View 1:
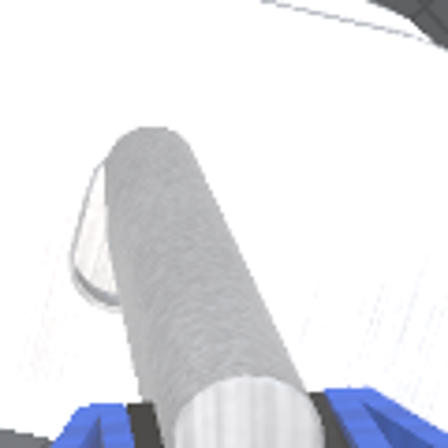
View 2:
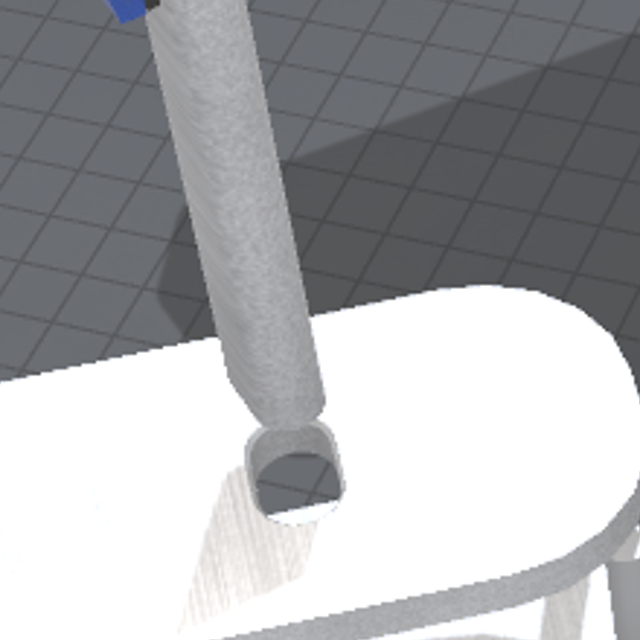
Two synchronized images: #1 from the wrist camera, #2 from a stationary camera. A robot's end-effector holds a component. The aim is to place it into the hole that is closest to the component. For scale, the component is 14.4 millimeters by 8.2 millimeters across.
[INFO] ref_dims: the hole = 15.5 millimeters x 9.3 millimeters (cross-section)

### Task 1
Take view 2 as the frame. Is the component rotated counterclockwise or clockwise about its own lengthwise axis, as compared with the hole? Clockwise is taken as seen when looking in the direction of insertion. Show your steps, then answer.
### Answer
Across its tip, its midline runs from (243, 403) to (309, 373)
Matched to the hole, that would run from (240, 396) to (312, 380)
So it's rolled about 18° counterclockwise
=> Counterclockwise
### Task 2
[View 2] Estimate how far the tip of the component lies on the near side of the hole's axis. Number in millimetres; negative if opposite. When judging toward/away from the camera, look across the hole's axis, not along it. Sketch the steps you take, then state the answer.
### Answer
View 2: tip at (276, 388), hole at (294, 469)
View 1: tip at (151, 204), hole at (132, 230)
Let g be the gap along the axis, d the offset away from view 2's camera, and s the offset to the right in view 2
s ≈ -0.1 mm
In view 2 it looks 9.2 mm out along the axis: 0.68 g + 0.73 d = 9.2
In view 1 it looks -1.7 mm out along the axis: 0.25 g - 0.84 d + 0.48 s = -1.7
Solving: g = 8.7 mm, d = 4.5 mm
=> -4.5
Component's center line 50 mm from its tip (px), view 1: (208, 380)
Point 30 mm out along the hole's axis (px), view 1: (156, 320)
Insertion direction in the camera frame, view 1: [0.06, -0.33, 0.94]
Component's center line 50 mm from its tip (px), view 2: (204, 50)
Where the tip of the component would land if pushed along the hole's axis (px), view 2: (287, 440)
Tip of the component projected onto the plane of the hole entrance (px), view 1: (144, 184)
